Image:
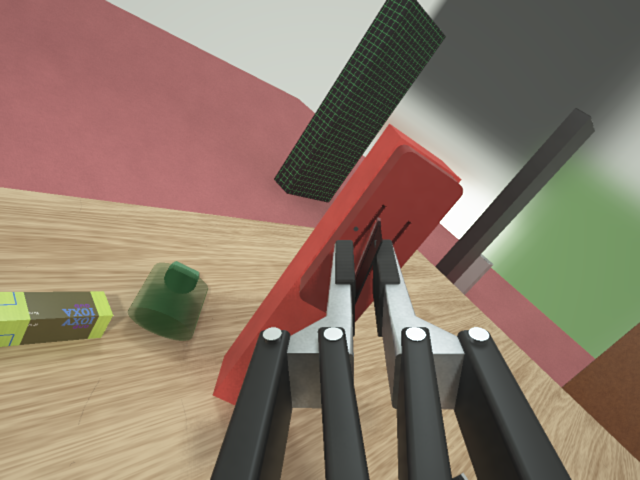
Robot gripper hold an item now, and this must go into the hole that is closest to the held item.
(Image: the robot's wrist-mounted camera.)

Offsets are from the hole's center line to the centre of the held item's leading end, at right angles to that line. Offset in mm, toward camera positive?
-2 mm
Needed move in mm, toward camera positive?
2 mm
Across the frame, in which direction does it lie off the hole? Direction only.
left
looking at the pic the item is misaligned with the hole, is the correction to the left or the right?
to the right
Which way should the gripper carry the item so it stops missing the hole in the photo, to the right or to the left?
It should carry it to the right.
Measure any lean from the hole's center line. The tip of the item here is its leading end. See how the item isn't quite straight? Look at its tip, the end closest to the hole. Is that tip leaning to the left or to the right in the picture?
Right
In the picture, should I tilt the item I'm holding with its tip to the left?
Yes
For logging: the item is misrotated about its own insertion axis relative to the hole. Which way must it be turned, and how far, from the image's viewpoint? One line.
clockwise 14 degrees
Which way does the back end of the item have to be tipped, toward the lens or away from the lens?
Away from the lens
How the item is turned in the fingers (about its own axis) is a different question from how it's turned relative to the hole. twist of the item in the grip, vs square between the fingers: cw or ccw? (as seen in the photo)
cw
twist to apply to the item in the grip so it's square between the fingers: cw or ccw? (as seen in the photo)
ccw
